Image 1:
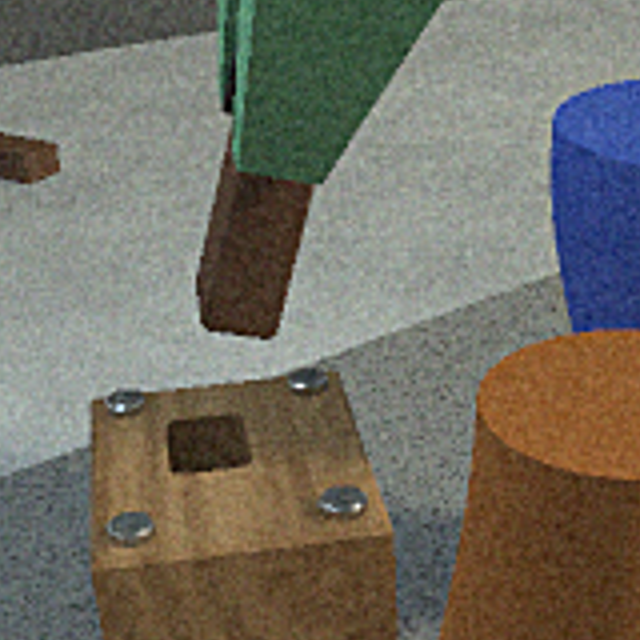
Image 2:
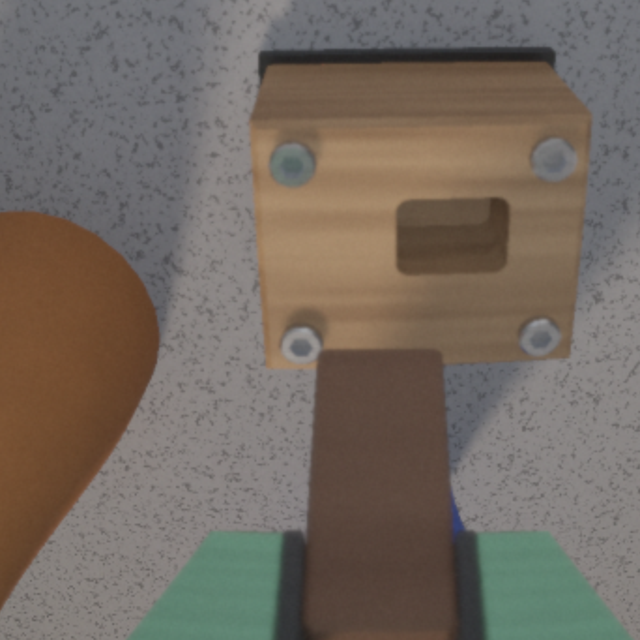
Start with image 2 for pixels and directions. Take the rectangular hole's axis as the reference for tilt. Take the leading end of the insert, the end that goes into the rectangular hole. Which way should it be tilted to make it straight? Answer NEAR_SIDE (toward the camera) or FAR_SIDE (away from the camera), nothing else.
FAR_SIDE
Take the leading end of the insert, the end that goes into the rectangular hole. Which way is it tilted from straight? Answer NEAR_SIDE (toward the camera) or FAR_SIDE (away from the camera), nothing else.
NEAR_SIDE
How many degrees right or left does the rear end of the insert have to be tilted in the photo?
5° right.
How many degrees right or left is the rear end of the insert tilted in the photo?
5° left.
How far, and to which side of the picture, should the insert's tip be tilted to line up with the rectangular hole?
5° to the left
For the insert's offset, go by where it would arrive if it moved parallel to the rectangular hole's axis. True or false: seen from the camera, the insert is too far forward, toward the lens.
False
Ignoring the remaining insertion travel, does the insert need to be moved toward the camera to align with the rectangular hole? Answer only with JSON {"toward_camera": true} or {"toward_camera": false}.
{"toward_camera": true}
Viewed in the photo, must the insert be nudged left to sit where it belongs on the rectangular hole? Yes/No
No
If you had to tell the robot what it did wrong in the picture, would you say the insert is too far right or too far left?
I'd say it's too far left.
